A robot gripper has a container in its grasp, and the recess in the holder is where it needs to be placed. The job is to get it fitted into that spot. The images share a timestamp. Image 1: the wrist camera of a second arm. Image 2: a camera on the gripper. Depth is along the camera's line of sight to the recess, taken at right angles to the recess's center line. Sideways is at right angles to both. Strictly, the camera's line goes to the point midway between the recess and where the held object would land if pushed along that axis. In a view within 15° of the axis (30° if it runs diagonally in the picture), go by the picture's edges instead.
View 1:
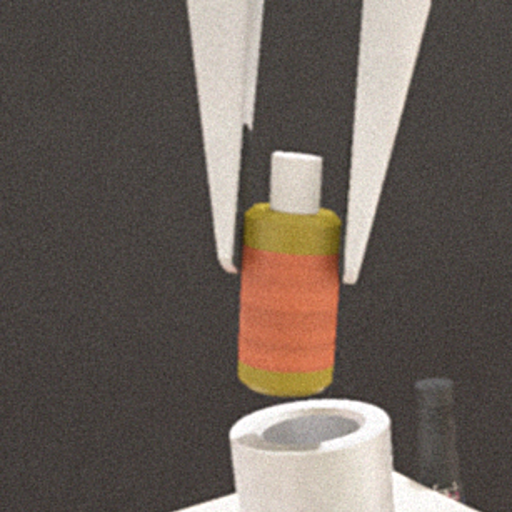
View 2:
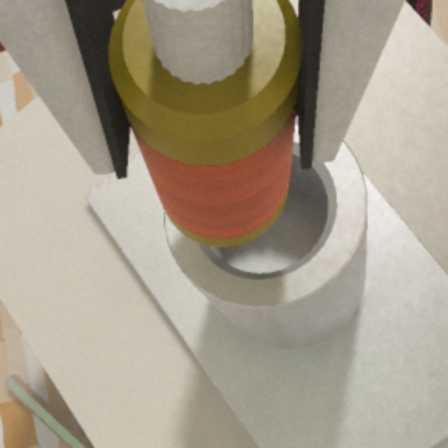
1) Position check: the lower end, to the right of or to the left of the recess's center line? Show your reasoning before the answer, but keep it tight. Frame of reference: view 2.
Lower end at (224, 188), recess at (262, 207)
Gap along the axis ≈ 10.6 mm
Pushed straight in, it lands at (235, 210)
Its miss has a component of 25.7 px to the left
Scale that way ≈ 5.42 px/mm
Offset = 25.7 / 5.42 = 4.7 mm
Final answer: Left

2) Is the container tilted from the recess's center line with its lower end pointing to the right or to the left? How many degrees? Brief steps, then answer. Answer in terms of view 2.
Lower end at (224, 188)
30 mm back along its center line: (211, 96)
If it were straight, that would be at (177, 99)
The difference has a component of 32.2 px to the right
At about 7.92 px/mm, that's 32.2 / 7.92 = 4.1 mm
Its back end leans asin(4.1 / 30) = 8° that way, so its lower end points to the left
Final answer: Left, 8°
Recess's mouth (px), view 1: (310, 424)
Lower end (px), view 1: (285, 384)
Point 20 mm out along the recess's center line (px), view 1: (302, 346)
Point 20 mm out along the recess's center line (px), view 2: (243, 162)
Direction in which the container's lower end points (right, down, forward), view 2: [0.07, 0.12, 0.99]
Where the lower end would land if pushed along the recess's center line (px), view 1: (289, 426)
